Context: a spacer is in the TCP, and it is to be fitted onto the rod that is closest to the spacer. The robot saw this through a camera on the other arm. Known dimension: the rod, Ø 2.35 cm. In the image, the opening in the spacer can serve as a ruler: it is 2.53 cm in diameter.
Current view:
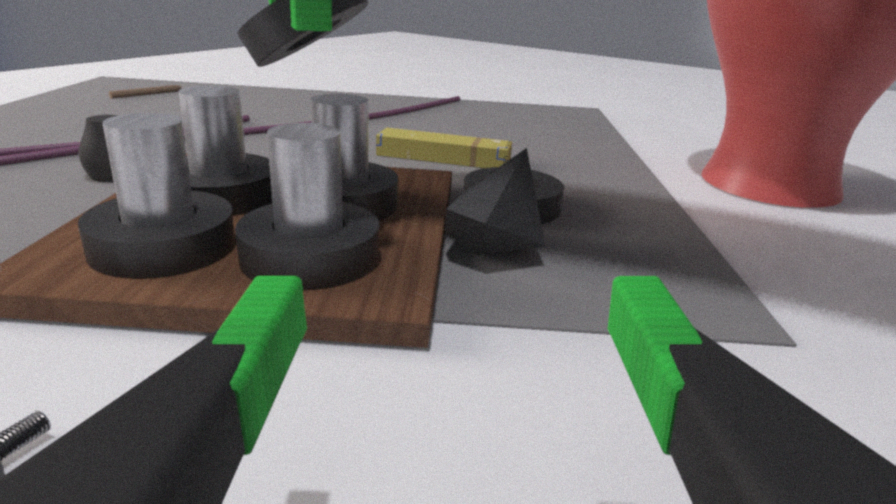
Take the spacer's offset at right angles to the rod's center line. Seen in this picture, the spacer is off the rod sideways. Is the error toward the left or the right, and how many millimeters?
Toward the left, 9 mm
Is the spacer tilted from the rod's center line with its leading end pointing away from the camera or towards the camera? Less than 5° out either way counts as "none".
Towards
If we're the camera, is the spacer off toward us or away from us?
toward us
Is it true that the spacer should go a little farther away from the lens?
Yes
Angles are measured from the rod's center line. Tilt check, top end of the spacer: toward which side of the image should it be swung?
Right
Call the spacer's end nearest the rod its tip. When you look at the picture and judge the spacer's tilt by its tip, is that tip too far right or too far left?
The tip is too far right.
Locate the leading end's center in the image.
(313, 35)
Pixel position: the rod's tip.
(339, 99)
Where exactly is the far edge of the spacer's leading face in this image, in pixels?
(320, 38)
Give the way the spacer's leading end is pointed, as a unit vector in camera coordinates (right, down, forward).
[0.48, 0.83, 0.29]
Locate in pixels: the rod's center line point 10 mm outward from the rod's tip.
(338, 74)
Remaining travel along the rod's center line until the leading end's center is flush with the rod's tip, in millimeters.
25 mm
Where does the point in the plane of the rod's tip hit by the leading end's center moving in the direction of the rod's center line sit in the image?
(316, 100)
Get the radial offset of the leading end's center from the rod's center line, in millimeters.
10 mm
